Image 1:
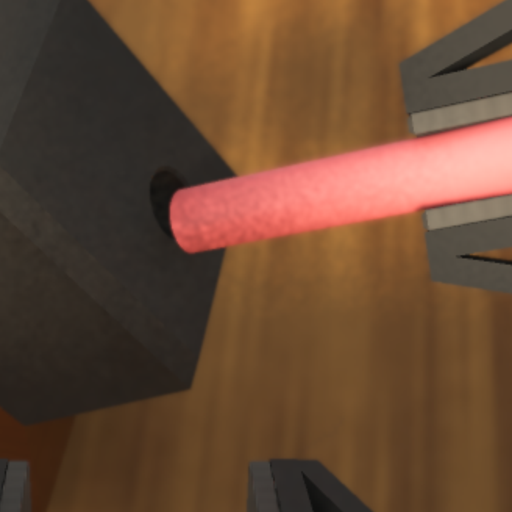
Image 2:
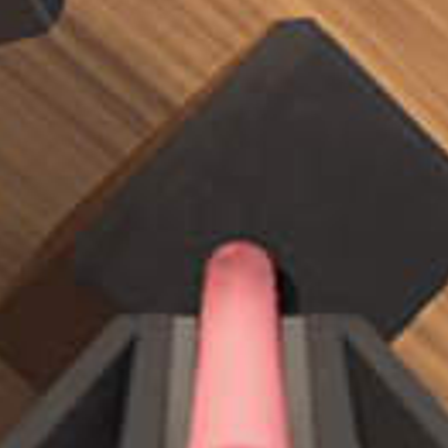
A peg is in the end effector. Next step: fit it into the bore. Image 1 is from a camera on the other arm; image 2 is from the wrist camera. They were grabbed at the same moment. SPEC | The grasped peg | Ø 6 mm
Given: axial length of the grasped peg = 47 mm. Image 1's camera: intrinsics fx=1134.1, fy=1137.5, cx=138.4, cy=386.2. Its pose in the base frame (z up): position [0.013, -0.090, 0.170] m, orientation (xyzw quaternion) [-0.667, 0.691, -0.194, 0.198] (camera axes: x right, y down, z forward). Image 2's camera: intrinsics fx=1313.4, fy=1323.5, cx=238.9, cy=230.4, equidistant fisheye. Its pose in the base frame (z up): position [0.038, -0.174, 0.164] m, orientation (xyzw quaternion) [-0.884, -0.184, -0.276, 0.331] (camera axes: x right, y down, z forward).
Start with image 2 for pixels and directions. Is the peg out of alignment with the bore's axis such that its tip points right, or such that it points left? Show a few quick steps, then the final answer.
Tip at [239, 274]
30 mm back along its center line: [239, 389]
If it were straight, that would be at [283, 356]
The difference has a component of 43.4 px left
At about 14.61 px/mm, that's 43.4 / 14.61 = 3.0 mm
Its tail end leans asin(3.0 / 30) = 6° that way, so its tip points right
=> right

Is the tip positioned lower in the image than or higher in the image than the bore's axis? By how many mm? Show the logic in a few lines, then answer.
Tip at [239, 274], bore at [260, 303]
Gap along the axis ≈ 3.1 mm
Pushed straight in, it lands at [236, 268]
Its miss has a component of 35.4 px up in the image
Scale that way ≈ 10.66 px/mm
Offset = 35.4 / 10.66 = 3.3 mm
=> 3.3 mm higher

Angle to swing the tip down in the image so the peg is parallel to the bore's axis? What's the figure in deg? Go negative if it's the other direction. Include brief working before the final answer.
Tip at [239, 274]
30 mm back along its center line: [239, 389]
If it were straight, that would be at [283, 356]
The difference has a component of 32.9 px down in the image
At about 14.3 px/mm, that's 32.9 / 14.3 = 2.3 mm
Its tail end leans asin(2.3 / 30) = 4° that way, so its tip points up in the image
=> 4
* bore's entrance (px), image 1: [174, 204]
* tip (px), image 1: [187, 221]
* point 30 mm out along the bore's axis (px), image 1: [463, 103]
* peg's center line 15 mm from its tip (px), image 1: [334, 191]
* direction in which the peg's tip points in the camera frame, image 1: [-0.83, 0.09, 0.55]
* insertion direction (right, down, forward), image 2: [-0.10, -0.15, 0.98]
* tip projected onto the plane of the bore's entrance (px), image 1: [161, 230]
